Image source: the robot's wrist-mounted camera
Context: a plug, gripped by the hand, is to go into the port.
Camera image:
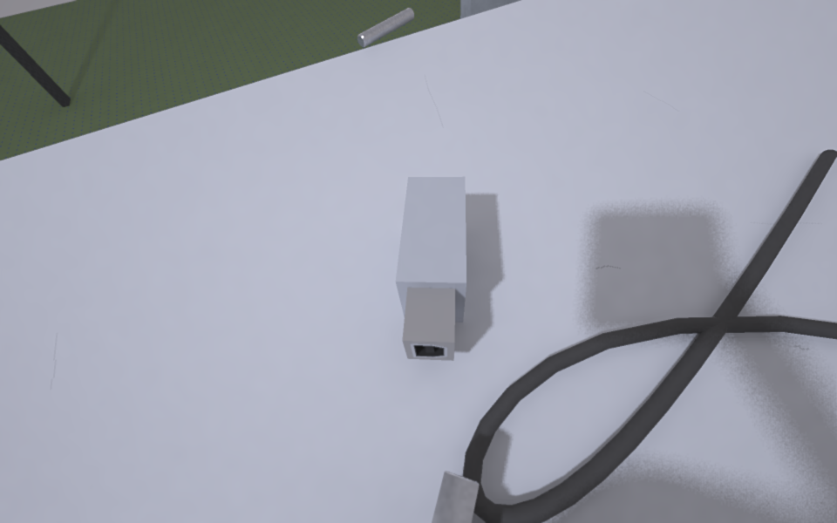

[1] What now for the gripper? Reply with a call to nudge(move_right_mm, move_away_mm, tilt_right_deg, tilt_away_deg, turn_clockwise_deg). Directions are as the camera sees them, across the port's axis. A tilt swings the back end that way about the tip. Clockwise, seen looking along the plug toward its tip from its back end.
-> nudge(-8.1, 0.6, 15, -4, 0)

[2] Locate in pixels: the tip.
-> (461, 476)

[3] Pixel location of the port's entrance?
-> (429, 351)

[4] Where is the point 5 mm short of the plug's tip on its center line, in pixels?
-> (455, 503)

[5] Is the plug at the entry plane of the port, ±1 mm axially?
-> no

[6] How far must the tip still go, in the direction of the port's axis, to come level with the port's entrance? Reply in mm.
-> 27.3 mm

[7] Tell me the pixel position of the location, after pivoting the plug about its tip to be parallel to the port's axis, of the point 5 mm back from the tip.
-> (461, 505)

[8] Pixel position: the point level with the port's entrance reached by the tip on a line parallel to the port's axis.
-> (461, 351)
